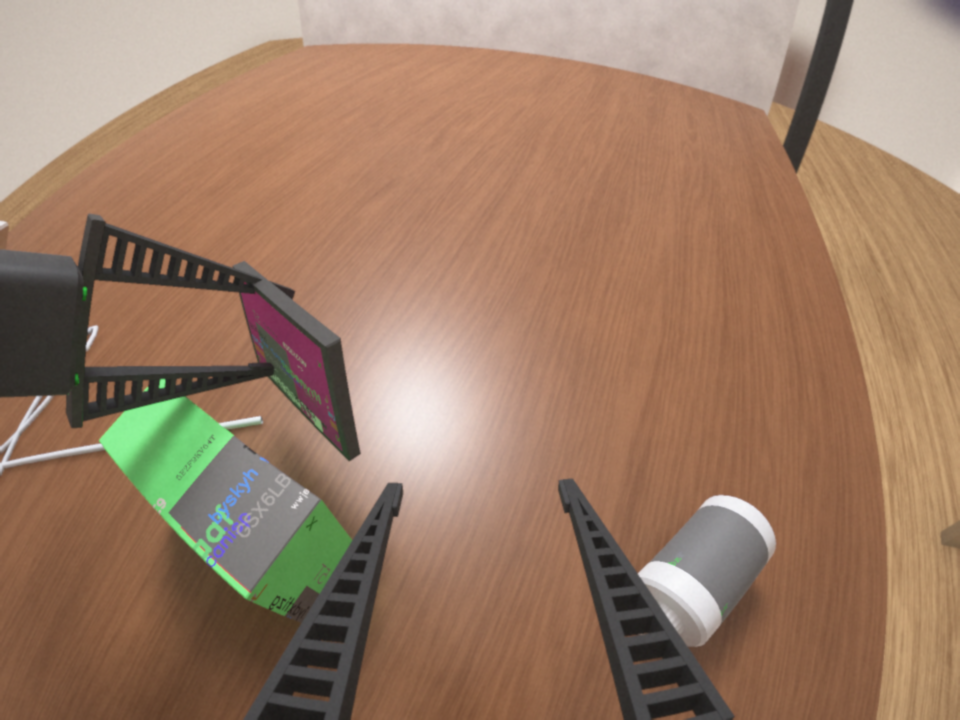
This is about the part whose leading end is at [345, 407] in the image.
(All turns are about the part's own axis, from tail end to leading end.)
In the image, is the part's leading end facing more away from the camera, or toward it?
Toward
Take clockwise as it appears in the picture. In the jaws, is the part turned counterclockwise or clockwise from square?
Counterclockwise
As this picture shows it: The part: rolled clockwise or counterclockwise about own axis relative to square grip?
Counterclockwise
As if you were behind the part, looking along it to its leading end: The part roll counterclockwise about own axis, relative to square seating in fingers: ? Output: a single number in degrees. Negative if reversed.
-31
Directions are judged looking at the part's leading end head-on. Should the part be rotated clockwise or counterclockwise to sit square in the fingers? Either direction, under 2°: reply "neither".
Clockwise
